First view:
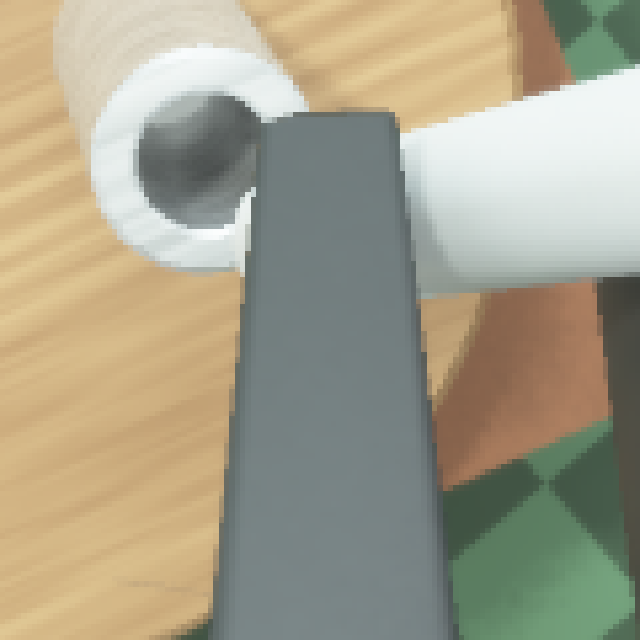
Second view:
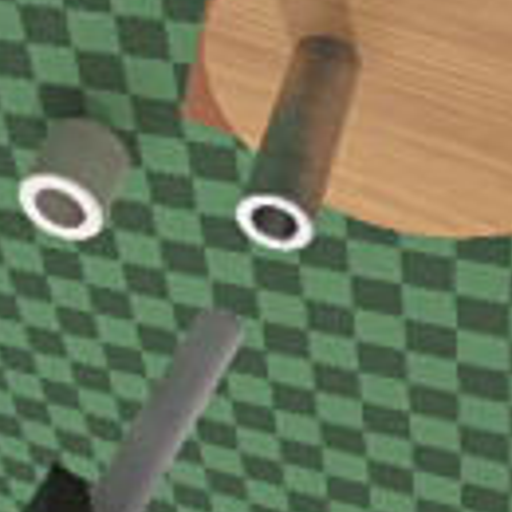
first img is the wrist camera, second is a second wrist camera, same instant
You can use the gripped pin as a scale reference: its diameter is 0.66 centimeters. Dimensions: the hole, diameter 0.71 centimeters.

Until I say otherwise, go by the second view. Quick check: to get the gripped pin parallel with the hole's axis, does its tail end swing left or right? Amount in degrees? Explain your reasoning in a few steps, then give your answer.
Leading end at (225, 318)
20 mm back along its center line: (148, 448)
If it were straight, that would be at (180, 451)
The difference has a component of 32.5 px left
At about 8.23 px/mm, that's 32.5 / 8.23 = 3.9 mm
Its tail end leans asin(3.9 / 20) = 11° that way, so its leading end points right
=> right, 11°

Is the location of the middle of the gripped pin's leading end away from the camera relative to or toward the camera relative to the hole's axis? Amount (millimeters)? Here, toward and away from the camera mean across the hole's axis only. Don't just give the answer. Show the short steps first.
The second view: leading end at (225, 318), hole at (274, 223)
The first view: leading end at (299, 239), hole at (206, 162)
Let g be the gap along the axis, d the offset away from the second view's camera, and s the offset to the right in the second view
s ≈ -2.3 mm
In the second view it looks 14.1 mm out along the axis: 0.78 g + 0.63 d = 14.1
In the first view it looks 5.0 mm out along the axis: 0.21 g - 0.98 d - 0.05 s = 5.0
Solving: g = 18.8 mm, d = -0.9 mm
=> toward, 0.9 mm

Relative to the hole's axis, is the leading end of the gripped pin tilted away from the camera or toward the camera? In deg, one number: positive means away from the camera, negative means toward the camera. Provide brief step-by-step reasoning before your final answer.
If it were straight, the gripped pin would be seen about 55° from end-on
It's seen about 67° from end-on
Its tail end leans 67 - 55 = 12° away from the camera, so its leading end points toward the camera
=> -12

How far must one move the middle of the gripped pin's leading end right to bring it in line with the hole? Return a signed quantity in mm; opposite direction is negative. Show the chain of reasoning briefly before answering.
Leading end at (225, 318), hole at (274, 223)
Gap along the axis ≈ 18.9 mm
Pushed straight in, it lands at (260, 213)
Its miss has a component of 16.0 px left
Scale that way ≈ 6.99 px/mm
Offset = 16.0 / 6.99 = 2.3 mm
=> +2.3
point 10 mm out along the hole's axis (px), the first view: (226, 203)
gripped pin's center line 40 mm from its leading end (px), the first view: (557, 188)
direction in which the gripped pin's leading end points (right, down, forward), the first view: [-0.22, -0.01, 0.98]
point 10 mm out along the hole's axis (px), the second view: (256, 277)
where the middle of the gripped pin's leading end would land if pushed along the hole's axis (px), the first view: (254, 159)

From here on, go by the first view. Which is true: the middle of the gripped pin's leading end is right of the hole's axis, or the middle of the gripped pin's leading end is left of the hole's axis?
right

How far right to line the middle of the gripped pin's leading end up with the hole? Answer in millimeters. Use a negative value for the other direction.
-2.4
